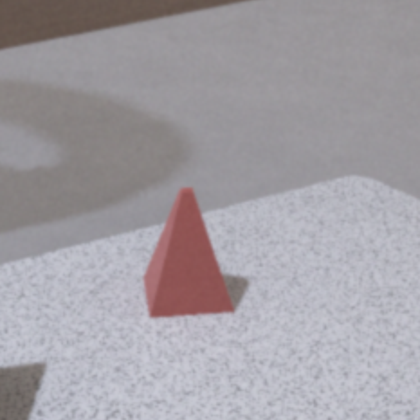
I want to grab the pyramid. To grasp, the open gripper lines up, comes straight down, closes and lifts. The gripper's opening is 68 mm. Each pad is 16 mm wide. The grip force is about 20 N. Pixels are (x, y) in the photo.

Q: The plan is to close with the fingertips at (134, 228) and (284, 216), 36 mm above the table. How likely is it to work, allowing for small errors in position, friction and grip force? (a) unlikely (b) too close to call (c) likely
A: c
